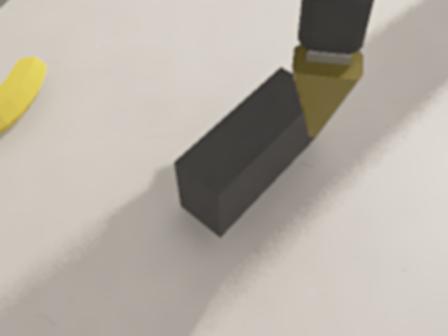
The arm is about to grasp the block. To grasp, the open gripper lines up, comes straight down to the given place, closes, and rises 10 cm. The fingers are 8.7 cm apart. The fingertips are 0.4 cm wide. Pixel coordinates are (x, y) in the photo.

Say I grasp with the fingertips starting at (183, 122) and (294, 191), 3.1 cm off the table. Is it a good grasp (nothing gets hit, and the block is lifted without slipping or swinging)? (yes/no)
yes
